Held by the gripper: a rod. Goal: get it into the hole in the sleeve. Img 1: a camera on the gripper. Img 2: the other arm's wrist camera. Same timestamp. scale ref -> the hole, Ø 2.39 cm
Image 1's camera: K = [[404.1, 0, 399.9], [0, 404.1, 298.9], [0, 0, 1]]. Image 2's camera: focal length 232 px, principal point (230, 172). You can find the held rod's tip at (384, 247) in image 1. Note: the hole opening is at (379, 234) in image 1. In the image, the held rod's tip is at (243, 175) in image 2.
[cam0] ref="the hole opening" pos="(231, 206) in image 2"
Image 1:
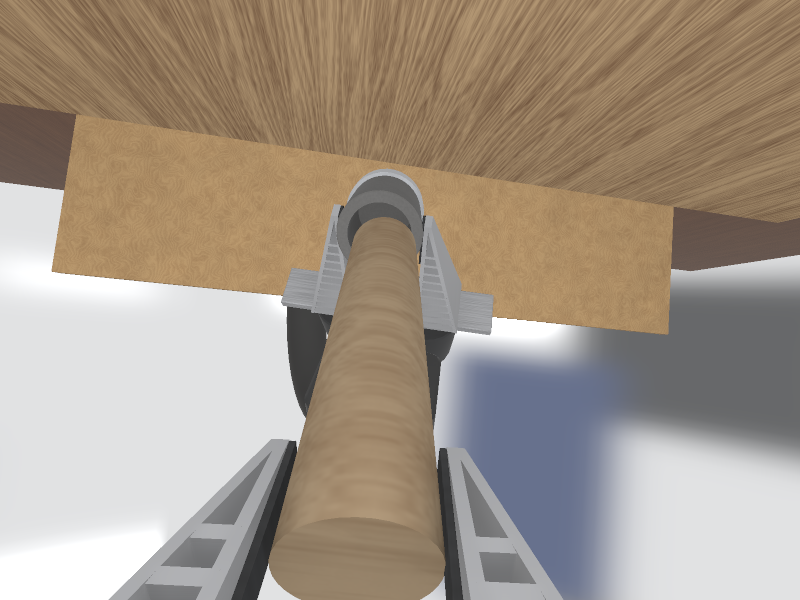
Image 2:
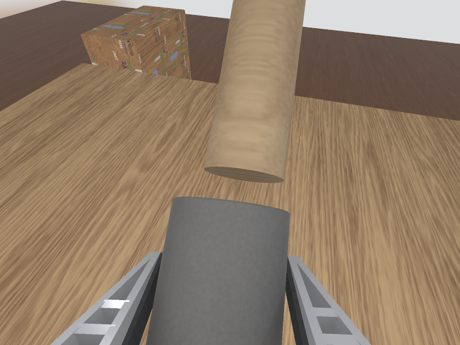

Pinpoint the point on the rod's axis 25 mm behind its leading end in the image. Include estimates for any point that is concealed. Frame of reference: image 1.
(381, 280)
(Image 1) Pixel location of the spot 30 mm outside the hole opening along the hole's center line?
(372, 262)
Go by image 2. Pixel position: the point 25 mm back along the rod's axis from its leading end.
(255, 92)
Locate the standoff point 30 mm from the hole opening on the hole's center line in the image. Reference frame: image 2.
(243, 109)
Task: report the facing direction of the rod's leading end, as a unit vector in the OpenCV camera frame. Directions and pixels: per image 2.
[-0.15, 0.98, -0.15]
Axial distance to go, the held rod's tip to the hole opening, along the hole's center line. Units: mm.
8.8 mm
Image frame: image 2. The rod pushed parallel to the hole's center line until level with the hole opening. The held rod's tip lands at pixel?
(239, 207)
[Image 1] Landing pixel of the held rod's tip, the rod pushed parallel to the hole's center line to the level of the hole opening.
(385, 240)
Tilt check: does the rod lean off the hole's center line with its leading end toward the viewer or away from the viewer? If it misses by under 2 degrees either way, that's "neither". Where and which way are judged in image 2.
Away
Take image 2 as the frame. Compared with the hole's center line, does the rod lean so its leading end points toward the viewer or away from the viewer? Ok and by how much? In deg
Away, 5 degrees
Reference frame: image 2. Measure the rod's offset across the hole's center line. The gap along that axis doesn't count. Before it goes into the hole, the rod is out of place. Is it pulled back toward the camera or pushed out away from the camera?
Pulled back
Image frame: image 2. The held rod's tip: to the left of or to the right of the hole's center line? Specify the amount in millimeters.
Right, 2.4 mm
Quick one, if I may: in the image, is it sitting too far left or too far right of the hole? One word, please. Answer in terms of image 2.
right
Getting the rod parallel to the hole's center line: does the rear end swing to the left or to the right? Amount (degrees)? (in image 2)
Left, 2 degrees
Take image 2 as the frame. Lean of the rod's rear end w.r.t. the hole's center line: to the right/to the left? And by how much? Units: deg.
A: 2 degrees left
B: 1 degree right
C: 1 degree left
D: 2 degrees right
D
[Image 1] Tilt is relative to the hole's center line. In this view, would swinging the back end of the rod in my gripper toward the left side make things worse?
No
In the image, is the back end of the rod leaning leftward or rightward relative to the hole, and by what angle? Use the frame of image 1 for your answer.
Rightward, 2°
